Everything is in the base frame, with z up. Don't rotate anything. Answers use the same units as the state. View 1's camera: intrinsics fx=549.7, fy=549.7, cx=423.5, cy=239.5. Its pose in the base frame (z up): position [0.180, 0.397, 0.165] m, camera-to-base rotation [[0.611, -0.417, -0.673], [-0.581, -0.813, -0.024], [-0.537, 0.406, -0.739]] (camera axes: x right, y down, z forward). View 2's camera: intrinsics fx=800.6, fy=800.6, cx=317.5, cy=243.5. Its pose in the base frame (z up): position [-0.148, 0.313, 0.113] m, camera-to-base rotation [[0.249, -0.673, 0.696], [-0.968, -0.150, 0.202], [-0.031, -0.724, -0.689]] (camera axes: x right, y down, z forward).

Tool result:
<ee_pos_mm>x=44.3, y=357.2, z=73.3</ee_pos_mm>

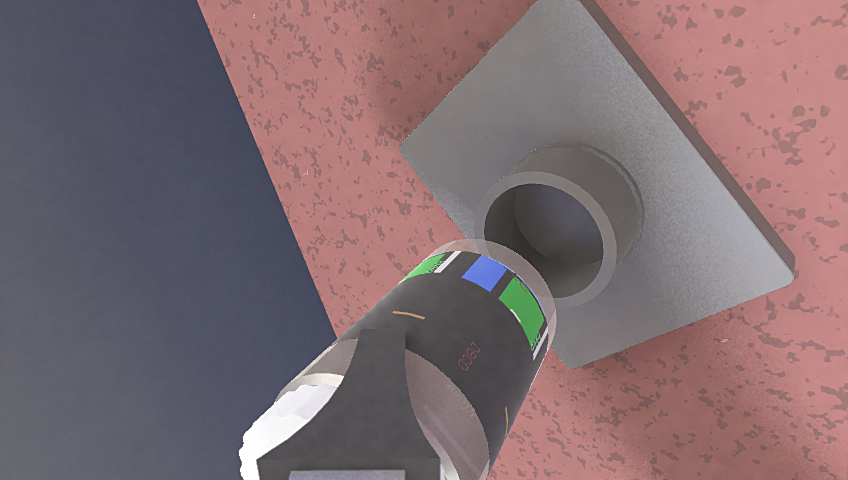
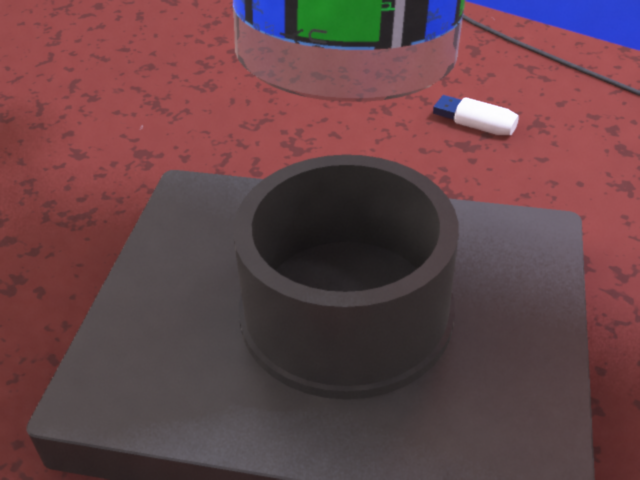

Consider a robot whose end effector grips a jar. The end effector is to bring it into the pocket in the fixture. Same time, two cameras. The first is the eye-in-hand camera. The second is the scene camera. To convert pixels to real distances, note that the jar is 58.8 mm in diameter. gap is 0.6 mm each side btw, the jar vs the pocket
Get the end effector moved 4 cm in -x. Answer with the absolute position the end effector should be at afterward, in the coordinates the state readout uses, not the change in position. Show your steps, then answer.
Now at x=44.3, y=357.2, z=73.3
Move by x=-40.0, y=0.0, z=0.0
x: 44.3 - 40.0 = 4.3
y: 357.2 + 0.0 = 357.2
z: 73.3 + 0.0 = 73.3
Final answer: x=4.3, y=357.2, z=73.3
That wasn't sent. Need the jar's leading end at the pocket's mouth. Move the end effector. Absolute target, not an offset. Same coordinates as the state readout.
x=43.9, y=357.6, z=13.1
